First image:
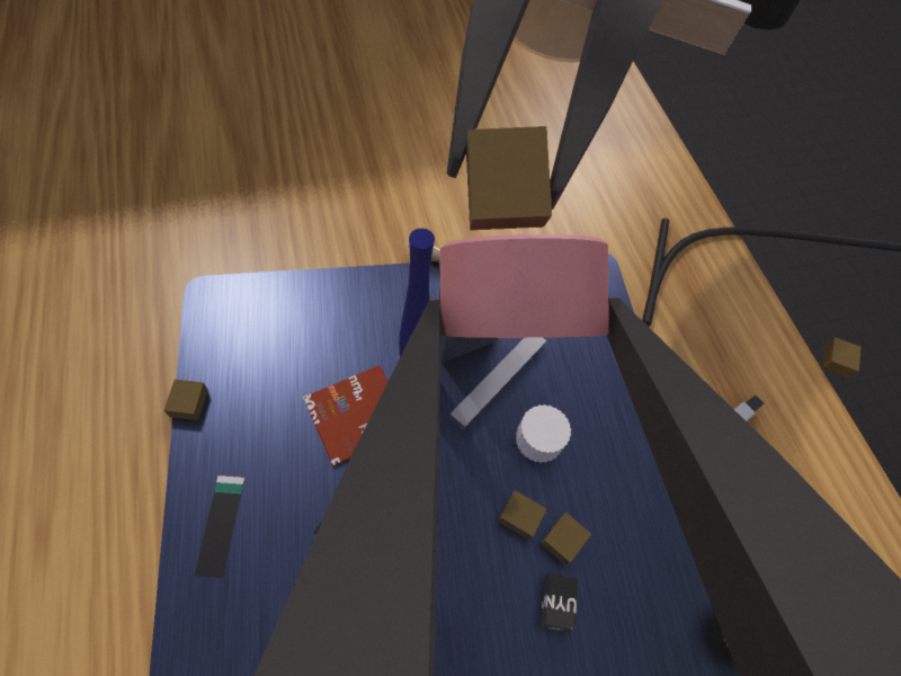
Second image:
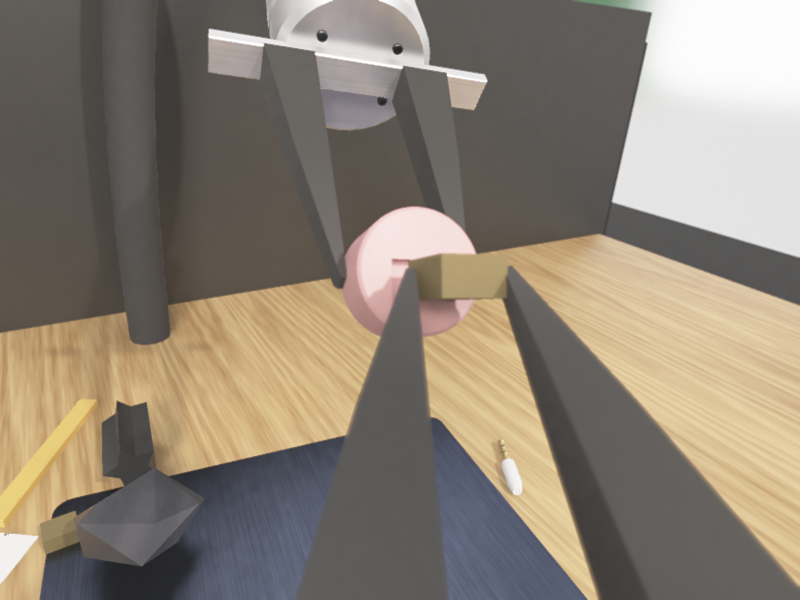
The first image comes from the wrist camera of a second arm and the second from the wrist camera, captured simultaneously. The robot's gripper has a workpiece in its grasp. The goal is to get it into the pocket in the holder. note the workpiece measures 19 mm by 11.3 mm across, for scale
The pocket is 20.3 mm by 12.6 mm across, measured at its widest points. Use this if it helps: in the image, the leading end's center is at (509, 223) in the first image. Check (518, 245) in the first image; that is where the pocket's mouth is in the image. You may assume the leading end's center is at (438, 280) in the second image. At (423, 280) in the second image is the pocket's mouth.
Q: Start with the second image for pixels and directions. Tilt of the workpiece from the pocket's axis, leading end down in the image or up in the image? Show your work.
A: Leading end at (438, 280)
20 mm back along its center line: (471, 276)
If it were straight, that would be at (469, 268)
The difference has a component of 8.1 px down in the image
At about 3.9 px/mm, that's 8.1 / 3.9 = 2.1 mm
Its rear end leans asin(2.1 / 20) = 6° that way, so its leading end points up in the image
Answer: Up
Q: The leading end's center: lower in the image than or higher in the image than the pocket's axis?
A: Lower
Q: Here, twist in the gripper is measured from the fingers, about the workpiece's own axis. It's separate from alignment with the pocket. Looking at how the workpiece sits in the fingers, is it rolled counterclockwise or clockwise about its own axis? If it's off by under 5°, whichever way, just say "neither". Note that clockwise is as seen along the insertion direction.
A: neither
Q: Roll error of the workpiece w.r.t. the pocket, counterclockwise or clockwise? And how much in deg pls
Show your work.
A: Across its leading end, its midline runs from (437, 261) to (438, 299)
Matched to the pocket, that would run from (438, 261) to (437, 299)
So it's rolled about 1° counterclockwise
Answer: Counterclockwise, 1°
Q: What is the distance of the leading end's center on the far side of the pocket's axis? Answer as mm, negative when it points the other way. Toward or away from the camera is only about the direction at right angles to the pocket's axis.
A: 1.8
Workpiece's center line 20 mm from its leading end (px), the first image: (505, 144)
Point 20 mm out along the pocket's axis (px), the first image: (518, 163)
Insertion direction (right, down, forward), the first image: [0.01, 1.00, 0.02]
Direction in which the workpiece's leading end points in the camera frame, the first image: [0.04, 1.00, -0.07]
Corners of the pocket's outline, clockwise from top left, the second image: (391, 258), (453, 261), (455, 301), (392, 300)
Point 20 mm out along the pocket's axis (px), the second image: (452, 269)
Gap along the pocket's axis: 5.5 mm
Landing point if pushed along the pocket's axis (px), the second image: (430, 283)
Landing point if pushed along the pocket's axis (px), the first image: (509, 246)
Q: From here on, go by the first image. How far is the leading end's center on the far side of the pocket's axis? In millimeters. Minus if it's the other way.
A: 0.6
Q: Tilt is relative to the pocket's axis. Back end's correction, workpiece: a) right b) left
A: a
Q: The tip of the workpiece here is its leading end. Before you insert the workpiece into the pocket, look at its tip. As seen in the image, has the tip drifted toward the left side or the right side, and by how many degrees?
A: The right side, 3 degrees
